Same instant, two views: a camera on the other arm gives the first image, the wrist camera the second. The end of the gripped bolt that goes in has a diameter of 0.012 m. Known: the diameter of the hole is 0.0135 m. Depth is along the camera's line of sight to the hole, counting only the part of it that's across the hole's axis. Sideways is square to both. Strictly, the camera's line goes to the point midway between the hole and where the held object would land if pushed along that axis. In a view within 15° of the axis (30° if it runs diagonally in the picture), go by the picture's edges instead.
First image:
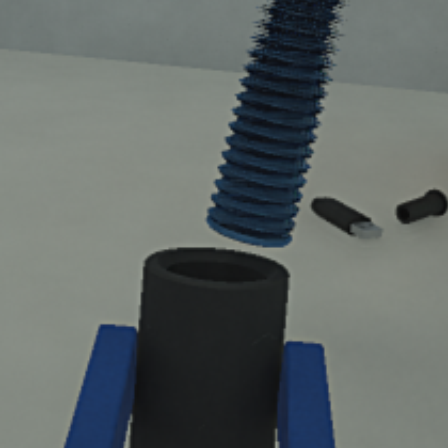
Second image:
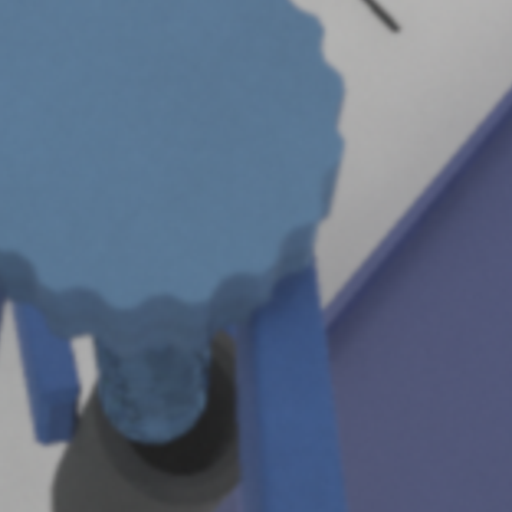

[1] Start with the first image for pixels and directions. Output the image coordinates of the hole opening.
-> x=216, y=264
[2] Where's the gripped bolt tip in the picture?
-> x=247, y=232
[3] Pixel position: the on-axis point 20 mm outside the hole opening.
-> x=229, y=115
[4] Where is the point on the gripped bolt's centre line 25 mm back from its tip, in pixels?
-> x=293, y=48
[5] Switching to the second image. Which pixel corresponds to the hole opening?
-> x=181, y=405
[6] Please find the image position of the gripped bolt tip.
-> x=153, y=384
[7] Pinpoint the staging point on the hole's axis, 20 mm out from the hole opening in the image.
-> x=214, y=354
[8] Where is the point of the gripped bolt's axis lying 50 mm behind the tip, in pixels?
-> x=147, y=205
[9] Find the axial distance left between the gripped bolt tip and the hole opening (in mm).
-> 5 mm
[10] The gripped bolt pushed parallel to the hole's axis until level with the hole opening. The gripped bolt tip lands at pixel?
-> x=146, y=396
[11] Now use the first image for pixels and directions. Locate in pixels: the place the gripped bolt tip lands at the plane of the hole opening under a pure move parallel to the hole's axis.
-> x=244, y=270
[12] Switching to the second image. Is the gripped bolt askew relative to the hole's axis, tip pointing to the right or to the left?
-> right
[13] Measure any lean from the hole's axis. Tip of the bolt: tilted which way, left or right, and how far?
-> 8° to the right
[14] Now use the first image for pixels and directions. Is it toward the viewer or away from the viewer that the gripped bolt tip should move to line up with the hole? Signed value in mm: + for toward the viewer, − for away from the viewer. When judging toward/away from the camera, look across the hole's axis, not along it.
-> -2
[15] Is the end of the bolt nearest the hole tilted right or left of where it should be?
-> left
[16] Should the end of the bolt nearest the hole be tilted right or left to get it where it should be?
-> right
